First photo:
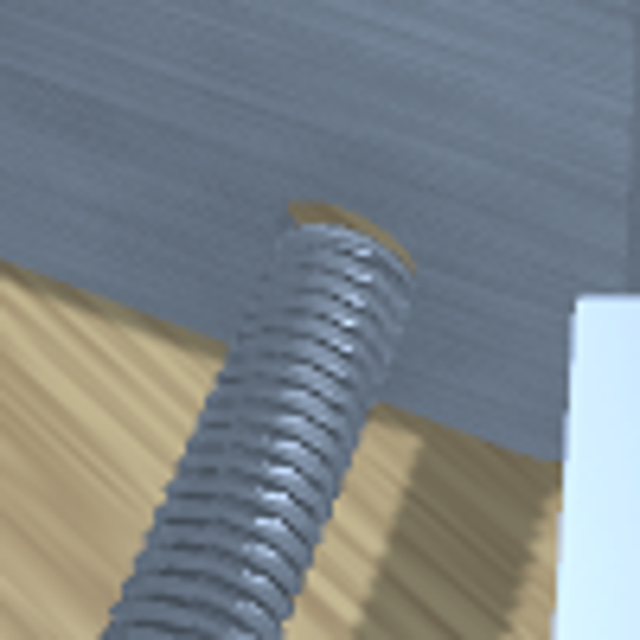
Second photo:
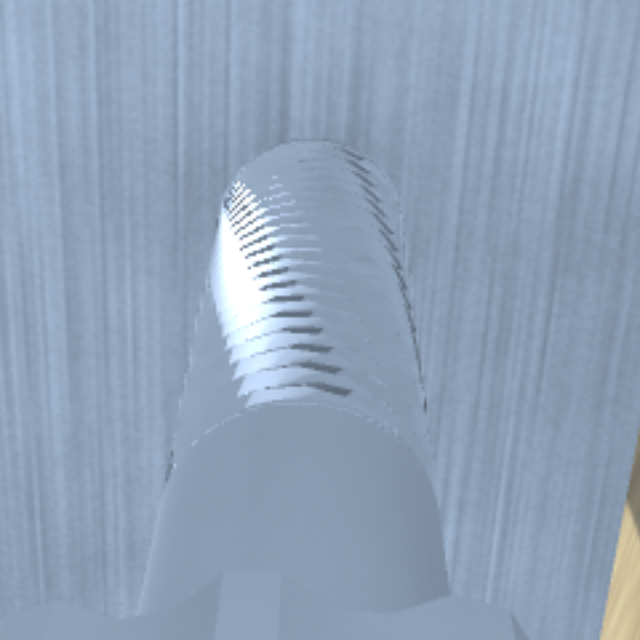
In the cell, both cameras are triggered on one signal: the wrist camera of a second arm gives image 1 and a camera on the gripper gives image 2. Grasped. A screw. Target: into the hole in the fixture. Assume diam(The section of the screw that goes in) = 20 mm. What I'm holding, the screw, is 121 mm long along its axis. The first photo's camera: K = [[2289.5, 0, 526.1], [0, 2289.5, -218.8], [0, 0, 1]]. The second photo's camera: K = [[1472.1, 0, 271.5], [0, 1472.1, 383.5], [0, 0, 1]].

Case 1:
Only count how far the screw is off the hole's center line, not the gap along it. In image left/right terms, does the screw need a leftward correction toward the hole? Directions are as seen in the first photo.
Yes

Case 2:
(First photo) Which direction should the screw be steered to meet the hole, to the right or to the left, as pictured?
It should be steered to the left.

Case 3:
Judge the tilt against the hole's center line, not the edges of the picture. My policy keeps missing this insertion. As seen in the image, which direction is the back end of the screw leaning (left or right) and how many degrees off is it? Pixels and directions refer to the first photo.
Right, 4 degrees

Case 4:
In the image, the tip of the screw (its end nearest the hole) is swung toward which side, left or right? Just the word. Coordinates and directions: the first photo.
left

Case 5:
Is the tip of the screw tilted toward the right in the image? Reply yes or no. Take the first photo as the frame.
no

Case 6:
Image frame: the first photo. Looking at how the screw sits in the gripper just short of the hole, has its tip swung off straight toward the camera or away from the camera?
Its tip has swung 4° away from the camera.
